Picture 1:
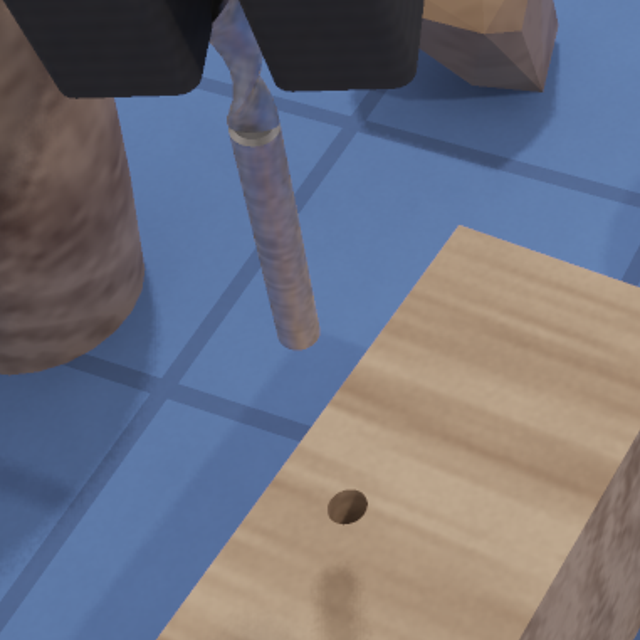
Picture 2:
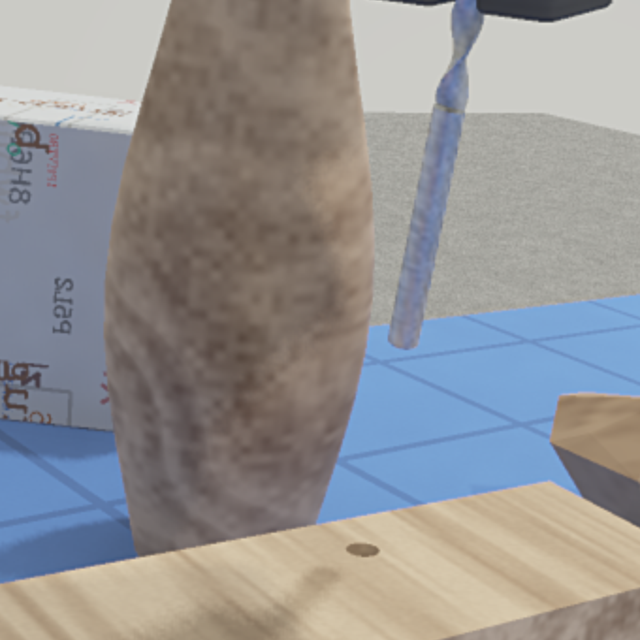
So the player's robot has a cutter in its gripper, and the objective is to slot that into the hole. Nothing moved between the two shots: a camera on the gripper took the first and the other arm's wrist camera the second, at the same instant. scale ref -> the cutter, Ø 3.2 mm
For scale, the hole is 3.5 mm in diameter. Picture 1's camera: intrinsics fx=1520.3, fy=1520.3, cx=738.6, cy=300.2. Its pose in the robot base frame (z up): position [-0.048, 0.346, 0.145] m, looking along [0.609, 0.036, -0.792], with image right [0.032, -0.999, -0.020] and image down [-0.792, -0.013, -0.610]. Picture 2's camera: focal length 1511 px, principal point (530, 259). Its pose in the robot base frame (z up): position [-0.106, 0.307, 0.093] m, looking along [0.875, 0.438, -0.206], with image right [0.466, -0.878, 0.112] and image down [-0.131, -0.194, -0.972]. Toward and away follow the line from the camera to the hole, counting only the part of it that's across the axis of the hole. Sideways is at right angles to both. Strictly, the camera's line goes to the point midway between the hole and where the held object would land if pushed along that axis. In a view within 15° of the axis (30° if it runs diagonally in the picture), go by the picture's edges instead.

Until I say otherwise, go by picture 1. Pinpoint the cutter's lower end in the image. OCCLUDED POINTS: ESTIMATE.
(299, 334)
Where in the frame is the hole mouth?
(347, 506)
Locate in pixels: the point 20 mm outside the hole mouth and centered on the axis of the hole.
(288, 374)
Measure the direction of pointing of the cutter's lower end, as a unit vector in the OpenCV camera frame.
[-0.13, 0.54, 0.83]
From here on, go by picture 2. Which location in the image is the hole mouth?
(362, 549)
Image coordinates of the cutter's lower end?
(402, 344)
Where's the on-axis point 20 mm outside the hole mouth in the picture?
(380, 362)
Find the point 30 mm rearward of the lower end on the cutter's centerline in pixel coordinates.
(459, 56)
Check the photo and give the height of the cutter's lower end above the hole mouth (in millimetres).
22 mm
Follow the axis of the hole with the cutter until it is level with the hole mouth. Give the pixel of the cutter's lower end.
(382, 543)
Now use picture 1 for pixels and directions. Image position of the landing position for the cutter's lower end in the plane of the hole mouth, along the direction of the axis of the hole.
(360, 480)
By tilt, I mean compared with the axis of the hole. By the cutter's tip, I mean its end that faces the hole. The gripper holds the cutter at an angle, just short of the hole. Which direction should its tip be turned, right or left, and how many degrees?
Right, 5 degrees
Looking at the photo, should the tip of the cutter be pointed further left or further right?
It should be pointed further right.
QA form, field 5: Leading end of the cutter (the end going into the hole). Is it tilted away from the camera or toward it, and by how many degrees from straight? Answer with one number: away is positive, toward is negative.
8°
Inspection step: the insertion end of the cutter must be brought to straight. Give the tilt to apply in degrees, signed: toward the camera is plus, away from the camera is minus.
8°
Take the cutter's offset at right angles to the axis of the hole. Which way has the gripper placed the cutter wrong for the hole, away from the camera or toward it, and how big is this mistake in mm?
Away from the camera, 2 mm.
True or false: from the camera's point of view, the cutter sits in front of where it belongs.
False
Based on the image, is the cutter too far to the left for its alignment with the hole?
No
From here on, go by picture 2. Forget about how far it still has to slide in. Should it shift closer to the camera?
Yes
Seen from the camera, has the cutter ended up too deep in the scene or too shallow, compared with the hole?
Too deep
